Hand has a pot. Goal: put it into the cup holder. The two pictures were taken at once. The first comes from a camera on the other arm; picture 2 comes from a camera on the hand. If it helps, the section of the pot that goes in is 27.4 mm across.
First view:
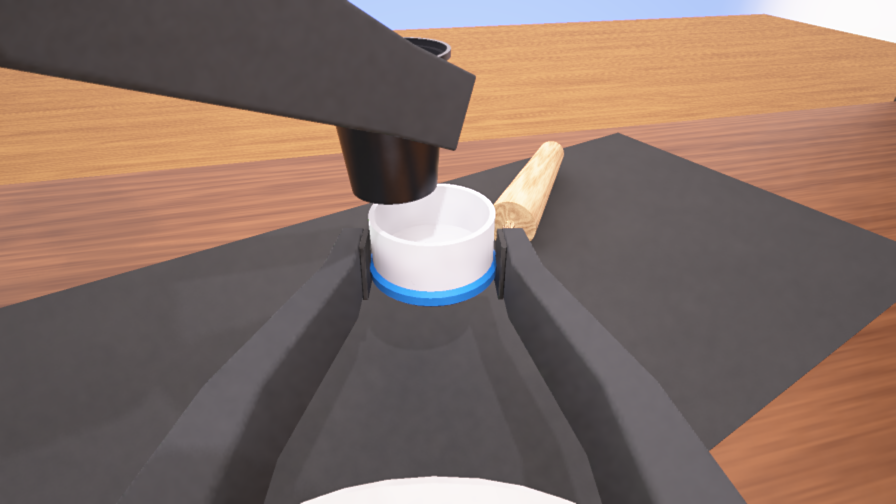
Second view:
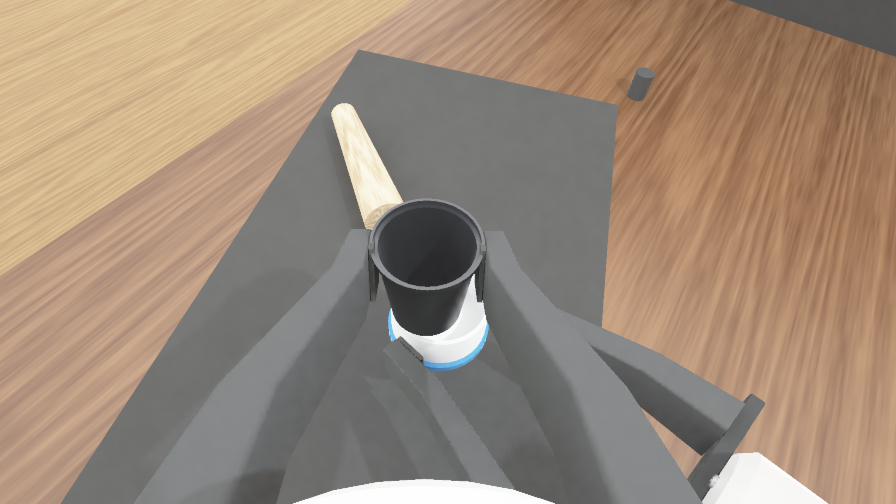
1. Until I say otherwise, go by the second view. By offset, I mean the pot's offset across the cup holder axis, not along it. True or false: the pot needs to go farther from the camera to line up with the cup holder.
True
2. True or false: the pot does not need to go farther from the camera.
False
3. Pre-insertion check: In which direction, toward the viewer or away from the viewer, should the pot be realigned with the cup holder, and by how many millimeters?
Away from the viewer, 10 mm
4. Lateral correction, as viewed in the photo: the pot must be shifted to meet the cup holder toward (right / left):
Right
